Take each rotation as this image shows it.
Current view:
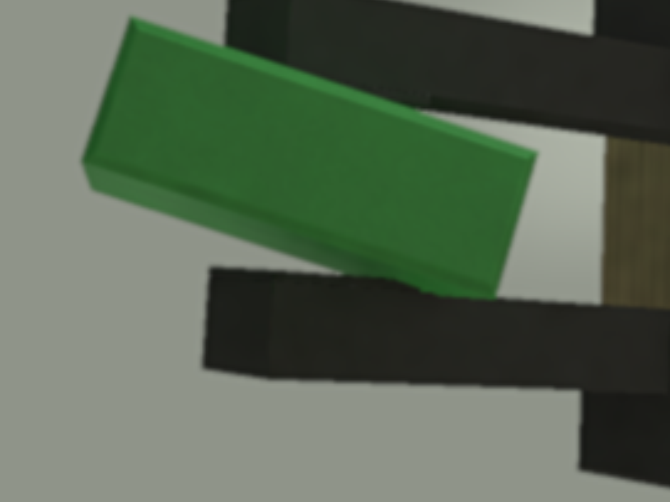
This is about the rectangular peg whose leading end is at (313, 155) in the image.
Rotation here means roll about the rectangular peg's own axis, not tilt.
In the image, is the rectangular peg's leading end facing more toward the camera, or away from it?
Toward
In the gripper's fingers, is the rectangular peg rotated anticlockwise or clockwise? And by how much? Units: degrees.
14° clockwise
